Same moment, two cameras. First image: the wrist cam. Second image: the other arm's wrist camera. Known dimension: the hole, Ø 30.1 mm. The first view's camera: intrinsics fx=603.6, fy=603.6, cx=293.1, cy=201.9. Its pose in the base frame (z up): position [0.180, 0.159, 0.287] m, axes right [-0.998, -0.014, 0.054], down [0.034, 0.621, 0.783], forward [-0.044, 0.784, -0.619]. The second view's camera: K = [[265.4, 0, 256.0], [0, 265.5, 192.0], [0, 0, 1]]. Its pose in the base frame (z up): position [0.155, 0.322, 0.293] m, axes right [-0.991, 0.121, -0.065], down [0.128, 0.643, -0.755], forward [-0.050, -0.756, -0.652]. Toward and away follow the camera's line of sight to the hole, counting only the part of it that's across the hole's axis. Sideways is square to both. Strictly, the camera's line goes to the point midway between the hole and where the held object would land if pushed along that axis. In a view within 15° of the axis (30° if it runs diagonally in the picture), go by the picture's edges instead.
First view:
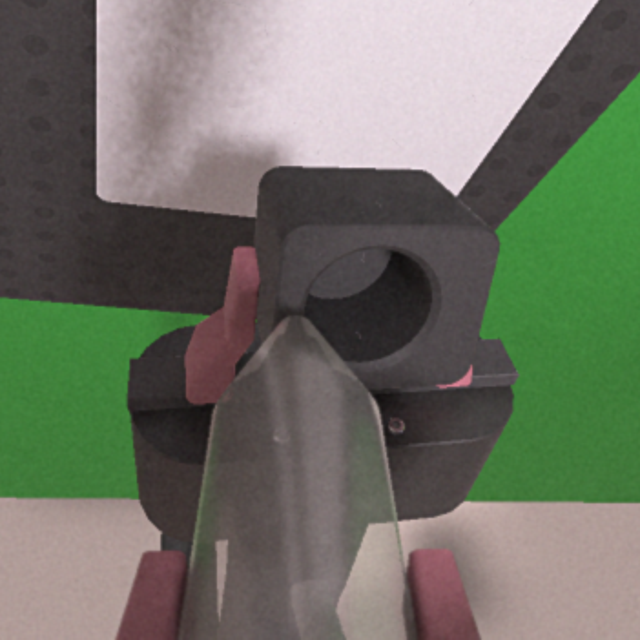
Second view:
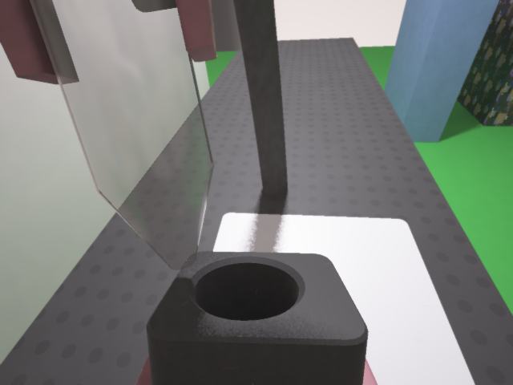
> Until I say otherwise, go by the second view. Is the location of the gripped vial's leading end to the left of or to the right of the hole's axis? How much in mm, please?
left, 18.0 mm
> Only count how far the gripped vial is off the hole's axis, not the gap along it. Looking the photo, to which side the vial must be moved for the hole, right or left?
Right
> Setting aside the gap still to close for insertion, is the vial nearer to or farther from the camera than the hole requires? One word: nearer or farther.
farther
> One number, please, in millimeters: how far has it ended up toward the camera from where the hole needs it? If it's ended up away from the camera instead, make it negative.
-3.3 mm
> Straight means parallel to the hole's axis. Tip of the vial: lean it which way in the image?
Left
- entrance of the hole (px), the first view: (371, 311)
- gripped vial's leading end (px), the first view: (295, 329)
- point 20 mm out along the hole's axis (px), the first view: (401, 368)
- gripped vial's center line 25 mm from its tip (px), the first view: (296, 422)
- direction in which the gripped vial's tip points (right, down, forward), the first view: [0.00, -0.46, 0.89]
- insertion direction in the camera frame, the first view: [-0.18, -0.39, 0.91]
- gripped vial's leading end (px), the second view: (183, 262)
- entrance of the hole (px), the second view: (246, 281)
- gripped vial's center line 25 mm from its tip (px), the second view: (159, 178)
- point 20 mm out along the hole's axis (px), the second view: (246, 215)
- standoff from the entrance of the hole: 5.6 mm
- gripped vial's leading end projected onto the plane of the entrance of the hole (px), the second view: (183, 280)
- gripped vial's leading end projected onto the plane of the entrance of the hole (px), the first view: (290, 314)
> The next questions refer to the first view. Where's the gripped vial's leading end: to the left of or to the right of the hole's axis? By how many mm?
left, 16.6 mm
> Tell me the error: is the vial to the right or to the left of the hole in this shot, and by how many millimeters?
To the left, 16.6 millimeters
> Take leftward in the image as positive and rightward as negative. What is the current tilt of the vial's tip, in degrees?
-10.8°
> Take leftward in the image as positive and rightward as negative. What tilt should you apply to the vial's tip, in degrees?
10.8°
